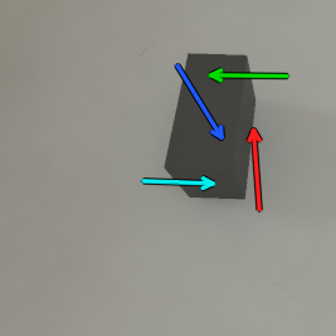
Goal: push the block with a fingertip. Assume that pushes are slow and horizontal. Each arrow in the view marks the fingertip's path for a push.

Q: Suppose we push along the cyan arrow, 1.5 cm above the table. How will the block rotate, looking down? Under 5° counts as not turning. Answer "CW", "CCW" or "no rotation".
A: CCW
